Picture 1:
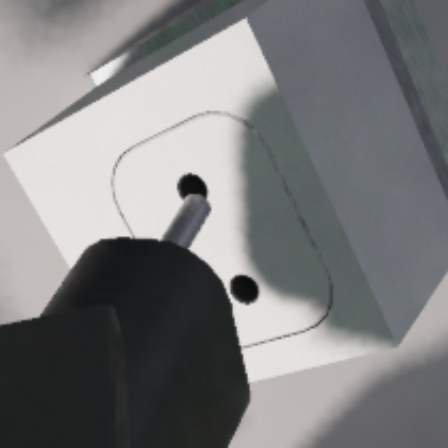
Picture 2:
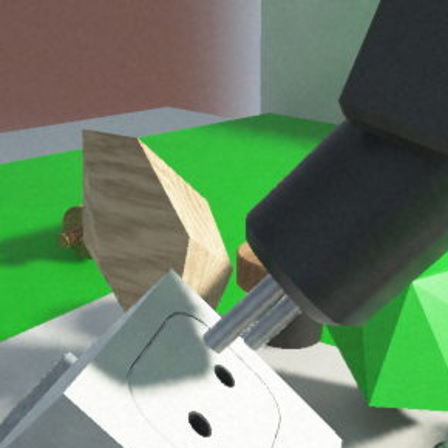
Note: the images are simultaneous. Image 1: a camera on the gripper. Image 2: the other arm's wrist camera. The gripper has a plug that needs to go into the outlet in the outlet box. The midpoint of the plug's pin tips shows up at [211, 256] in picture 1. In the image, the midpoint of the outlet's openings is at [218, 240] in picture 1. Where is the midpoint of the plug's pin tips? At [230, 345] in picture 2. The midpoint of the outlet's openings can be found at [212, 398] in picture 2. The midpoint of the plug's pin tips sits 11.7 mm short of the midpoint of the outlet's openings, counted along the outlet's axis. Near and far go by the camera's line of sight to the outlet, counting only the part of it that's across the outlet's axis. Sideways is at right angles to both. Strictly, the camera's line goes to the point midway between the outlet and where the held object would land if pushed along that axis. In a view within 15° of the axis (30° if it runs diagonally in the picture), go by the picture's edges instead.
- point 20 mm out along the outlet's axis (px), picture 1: [161, 299]
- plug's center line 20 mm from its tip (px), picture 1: [162, 341]
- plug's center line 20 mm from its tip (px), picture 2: [311, 271]
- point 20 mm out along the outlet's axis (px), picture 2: [287, 338]
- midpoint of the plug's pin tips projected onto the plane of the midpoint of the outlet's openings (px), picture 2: [188, 380]
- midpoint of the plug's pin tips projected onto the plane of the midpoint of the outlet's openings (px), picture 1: [243, 222]

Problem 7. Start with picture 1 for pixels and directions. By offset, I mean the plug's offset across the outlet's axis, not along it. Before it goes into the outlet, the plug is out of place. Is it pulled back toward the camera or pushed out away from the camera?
Pulled back

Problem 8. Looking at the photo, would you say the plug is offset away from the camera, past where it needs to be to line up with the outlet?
No

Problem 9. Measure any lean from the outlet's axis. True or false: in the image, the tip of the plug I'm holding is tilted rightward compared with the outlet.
False

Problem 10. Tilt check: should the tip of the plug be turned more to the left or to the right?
right

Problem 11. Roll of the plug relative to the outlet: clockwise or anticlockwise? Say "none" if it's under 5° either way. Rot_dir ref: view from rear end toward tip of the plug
clockwise

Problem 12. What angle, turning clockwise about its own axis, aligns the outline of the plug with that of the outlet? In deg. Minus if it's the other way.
-23

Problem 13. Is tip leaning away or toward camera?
toward

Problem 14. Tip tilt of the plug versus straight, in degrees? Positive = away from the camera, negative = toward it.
-4°

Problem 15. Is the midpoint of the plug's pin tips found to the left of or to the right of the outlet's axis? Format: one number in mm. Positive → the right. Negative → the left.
0.8

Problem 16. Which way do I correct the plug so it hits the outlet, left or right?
left

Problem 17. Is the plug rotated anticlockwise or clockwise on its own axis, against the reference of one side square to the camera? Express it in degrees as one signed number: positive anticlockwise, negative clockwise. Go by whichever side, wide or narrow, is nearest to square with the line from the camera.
35
